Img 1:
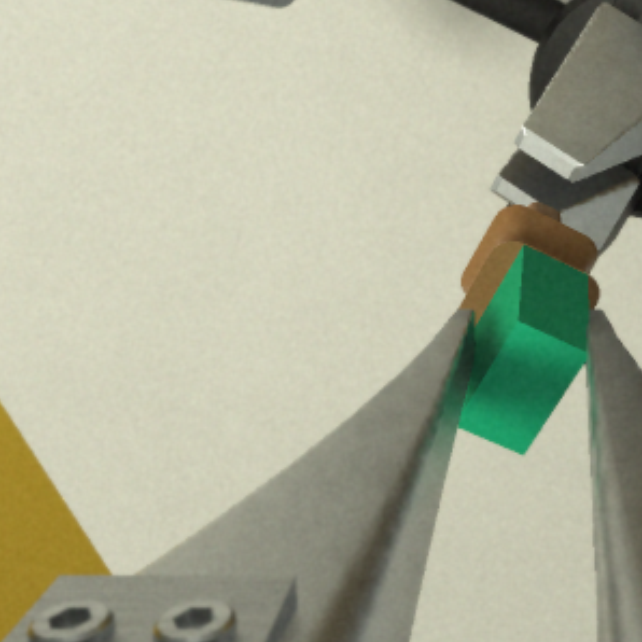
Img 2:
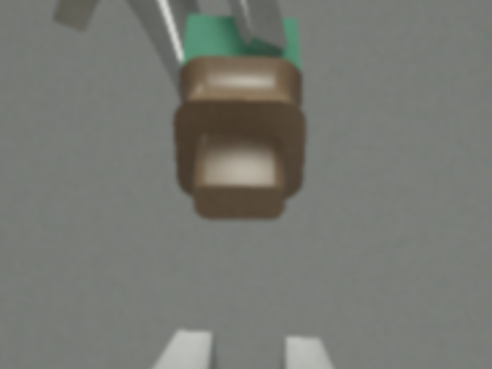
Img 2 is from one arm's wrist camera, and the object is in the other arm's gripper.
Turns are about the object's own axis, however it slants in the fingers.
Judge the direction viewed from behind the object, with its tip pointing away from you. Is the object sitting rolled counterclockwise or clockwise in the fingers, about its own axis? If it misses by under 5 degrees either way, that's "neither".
clockwise
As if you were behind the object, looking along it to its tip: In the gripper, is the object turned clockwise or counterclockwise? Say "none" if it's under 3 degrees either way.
clockwise
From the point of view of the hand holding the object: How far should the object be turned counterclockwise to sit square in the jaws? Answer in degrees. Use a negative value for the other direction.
+28.5
